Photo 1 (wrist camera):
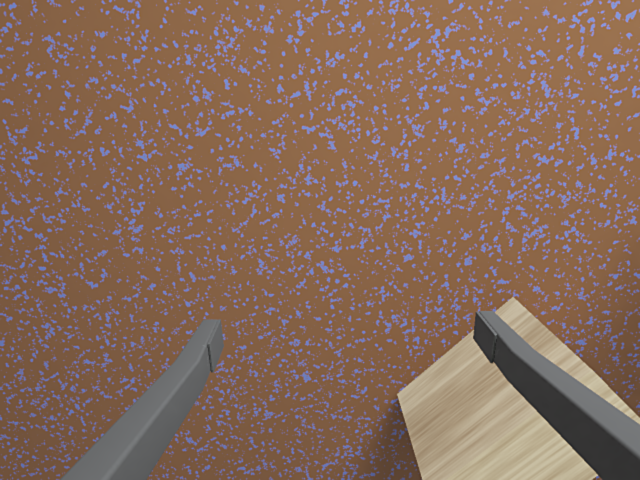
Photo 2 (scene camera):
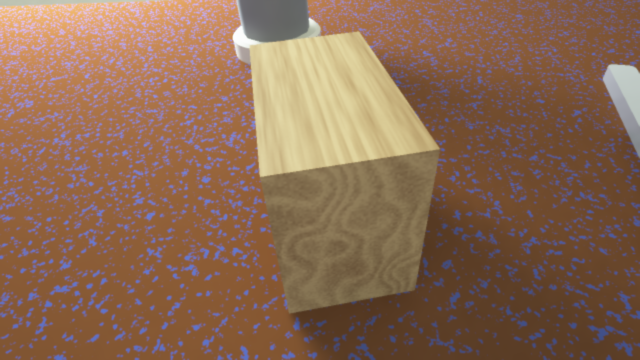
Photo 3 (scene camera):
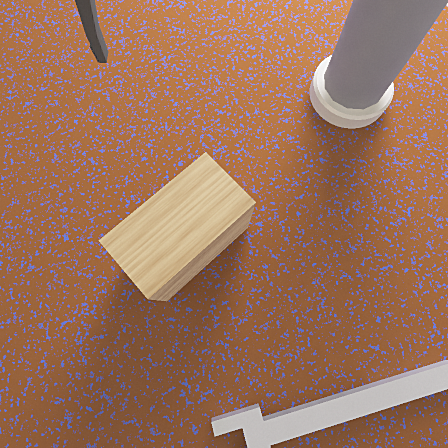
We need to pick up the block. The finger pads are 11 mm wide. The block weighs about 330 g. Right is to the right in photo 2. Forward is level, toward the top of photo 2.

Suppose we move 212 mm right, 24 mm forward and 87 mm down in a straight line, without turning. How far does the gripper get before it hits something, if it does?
About 112 mm
